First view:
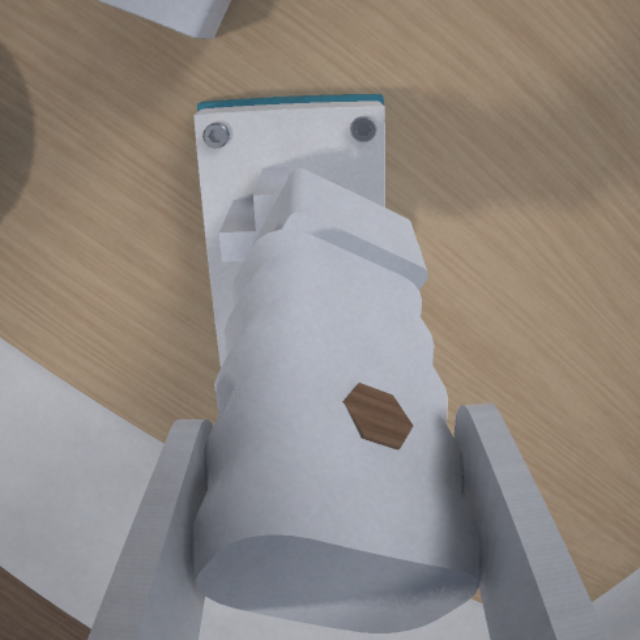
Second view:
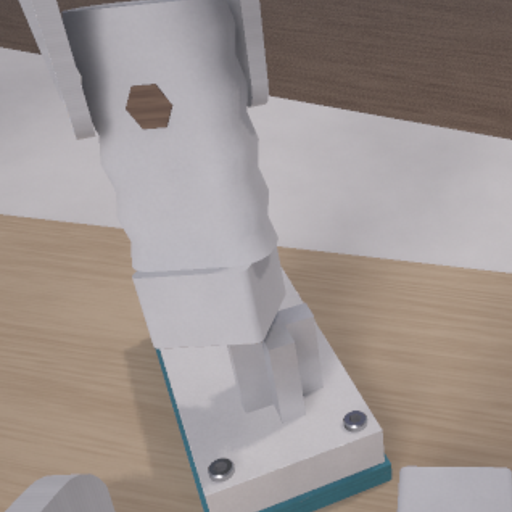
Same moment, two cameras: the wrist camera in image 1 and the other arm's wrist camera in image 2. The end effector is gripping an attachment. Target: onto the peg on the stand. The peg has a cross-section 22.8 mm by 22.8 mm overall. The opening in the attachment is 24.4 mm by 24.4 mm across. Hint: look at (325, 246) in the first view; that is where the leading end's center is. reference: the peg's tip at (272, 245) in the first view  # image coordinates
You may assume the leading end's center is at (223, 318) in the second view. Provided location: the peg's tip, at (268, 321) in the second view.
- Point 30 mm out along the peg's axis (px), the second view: (250, 222)
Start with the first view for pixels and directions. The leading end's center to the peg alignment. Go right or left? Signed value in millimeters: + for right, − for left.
-11.1
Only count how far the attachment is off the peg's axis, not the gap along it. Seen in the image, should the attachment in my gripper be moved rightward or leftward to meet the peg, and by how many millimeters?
Leftward, 11.1 mm
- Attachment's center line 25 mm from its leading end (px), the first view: (329, 321)
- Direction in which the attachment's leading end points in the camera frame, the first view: [0.03, -0.56, 0.83]
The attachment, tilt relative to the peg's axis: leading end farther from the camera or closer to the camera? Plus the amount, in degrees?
10° closer
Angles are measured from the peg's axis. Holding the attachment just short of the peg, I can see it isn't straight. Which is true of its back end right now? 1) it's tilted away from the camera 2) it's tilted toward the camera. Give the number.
1
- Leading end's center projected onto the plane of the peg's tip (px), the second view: (227, 337)
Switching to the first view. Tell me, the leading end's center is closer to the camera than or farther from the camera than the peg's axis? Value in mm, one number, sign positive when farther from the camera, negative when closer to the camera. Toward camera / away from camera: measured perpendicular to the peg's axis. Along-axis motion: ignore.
-2.4
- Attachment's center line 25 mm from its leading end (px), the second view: (200, 226)
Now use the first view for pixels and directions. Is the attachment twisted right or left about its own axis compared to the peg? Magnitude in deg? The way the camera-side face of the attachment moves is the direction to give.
29° right
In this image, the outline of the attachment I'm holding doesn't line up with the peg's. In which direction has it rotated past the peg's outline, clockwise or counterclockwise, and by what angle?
Clockwise, 29°.
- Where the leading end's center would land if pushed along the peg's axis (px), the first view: (324, 237)
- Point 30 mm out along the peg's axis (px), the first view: (262, 307)
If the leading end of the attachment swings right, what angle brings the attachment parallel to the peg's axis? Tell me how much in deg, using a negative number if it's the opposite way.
1
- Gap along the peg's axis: 6.0 mm
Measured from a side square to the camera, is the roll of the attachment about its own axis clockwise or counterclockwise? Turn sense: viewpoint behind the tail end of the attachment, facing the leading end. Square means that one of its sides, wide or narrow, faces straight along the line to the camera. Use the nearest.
Clockwise
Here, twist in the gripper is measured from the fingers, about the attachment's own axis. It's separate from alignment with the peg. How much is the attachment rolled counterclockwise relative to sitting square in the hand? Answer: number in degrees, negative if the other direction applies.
-31
